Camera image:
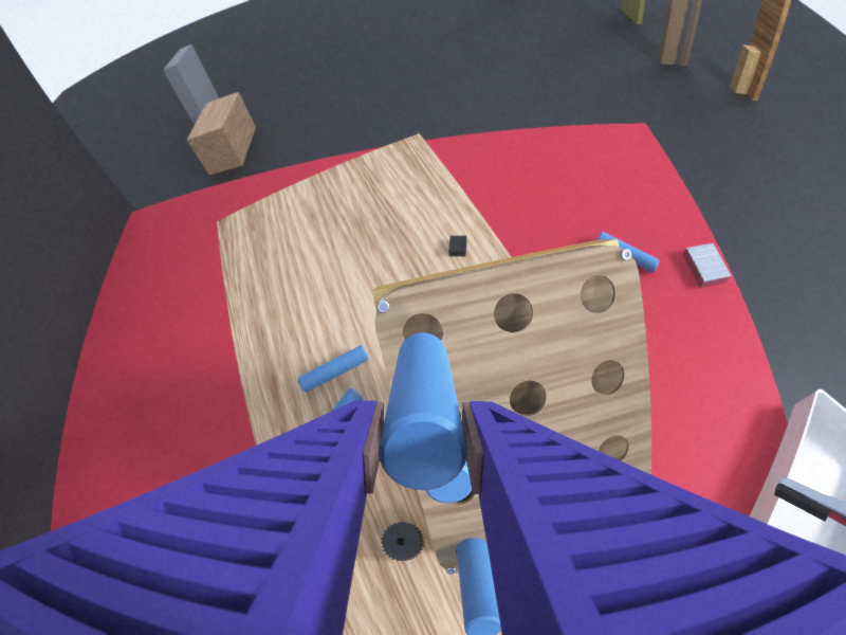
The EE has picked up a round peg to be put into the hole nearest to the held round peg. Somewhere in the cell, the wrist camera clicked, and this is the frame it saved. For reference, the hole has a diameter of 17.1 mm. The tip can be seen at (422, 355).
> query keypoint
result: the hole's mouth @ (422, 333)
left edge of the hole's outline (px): (402, 333)
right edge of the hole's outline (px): (442, 333)
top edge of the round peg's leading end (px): (422, 335)
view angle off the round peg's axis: 15 deg
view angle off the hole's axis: 12 deg
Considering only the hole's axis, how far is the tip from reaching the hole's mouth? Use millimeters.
Hard to tell from nearly end-on: about 20 to 39 mm. A look from the side would help.
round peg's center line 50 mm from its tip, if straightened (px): (422, 411)
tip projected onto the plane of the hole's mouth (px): (422, 334)
